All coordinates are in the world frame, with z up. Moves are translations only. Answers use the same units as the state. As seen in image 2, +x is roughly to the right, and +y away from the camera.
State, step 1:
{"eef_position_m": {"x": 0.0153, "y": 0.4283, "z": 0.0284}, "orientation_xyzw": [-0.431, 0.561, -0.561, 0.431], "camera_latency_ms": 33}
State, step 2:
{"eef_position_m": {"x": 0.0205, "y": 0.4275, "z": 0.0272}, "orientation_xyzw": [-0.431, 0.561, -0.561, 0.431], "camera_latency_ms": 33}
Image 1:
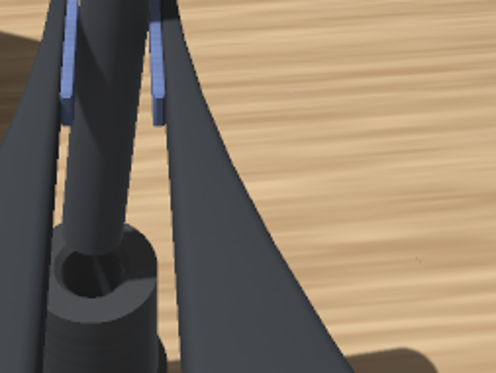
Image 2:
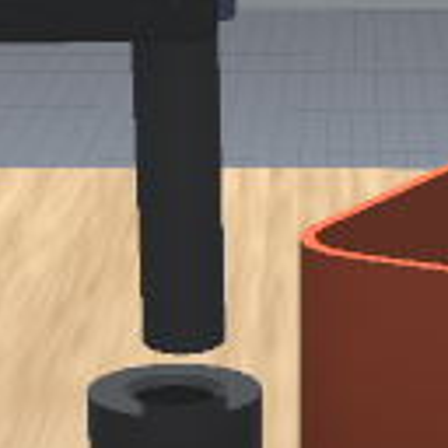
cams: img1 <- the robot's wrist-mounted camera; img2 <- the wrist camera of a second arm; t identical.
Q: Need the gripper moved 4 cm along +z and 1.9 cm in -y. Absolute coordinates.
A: {"x": 0.0205, "y": 0.4085, "z": 0.0672}
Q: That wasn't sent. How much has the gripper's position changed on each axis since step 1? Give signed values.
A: {"x": 0.0052, "y": -0.0008, "z": -0.0012}
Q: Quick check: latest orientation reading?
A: [-0.431, 0.561, -0.561, 0.431]
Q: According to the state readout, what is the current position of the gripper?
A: {"x": 0.0205, "y": 0.4275, "z": 0.0272}
